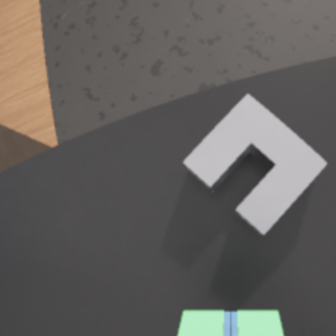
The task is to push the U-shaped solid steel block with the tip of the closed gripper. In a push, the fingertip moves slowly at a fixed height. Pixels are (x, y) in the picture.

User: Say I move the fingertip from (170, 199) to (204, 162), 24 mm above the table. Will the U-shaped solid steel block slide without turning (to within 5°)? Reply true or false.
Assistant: false
